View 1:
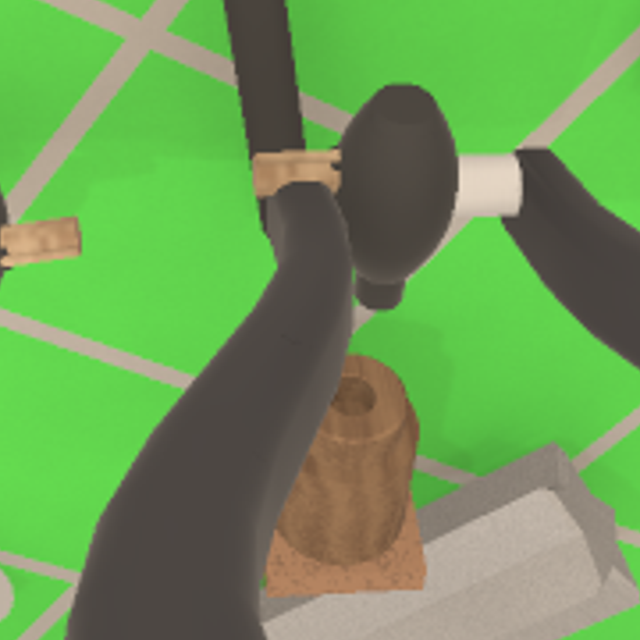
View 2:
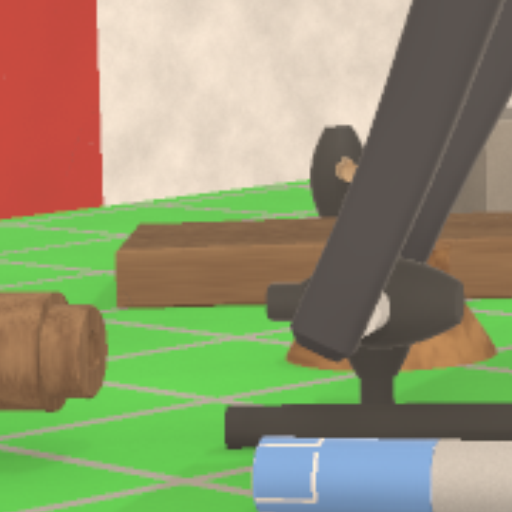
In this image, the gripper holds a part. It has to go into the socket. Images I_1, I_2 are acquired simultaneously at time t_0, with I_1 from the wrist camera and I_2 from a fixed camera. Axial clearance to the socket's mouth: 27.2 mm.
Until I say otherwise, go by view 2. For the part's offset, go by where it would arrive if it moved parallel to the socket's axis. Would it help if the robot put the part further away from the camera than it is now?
Yes

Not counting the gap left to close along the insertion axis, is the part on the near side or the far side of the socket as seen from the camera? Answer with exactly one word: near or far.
near

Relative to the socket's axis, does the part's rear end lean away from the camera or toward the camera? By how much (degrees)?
0°

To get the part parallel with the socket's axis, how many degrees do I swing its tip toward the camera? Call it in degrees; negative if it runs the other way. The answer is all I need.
0

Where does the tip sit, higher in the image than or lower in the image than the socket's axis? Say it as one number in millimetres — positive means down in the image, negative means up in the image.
-7.4
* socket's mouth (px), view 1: (351, 395)
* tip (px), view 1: (378, 293)
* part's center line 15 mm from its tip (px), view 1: (392, 195)
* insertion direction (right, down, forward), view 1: [-0.01, 0.73, 0.68]
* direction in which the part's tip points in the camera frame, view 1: [-0.01, 0.73, 0.68]
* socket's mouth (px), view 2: (93, 351)
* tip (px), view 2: (270, 302)
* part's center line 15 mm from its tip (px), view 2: (372, 302)
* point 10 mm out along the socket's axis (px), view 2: (157, 352)
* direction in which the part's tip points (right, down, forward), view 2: [-0.91, -0.04, 0.41]
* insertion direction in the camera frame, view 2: [-0.91, -0.04, 0.41]
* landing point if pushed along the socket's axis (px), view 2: (92, 301)
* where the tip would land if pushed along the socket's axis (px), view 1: (357, 444)

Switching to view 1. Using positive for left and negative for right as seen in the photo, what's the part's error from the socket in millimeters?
-1.6 mm

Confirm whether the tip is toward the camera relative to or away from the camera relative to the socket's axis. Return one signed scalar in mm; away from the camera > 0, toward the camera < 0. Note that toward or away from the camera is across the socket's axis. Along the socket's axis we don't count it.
-7.3
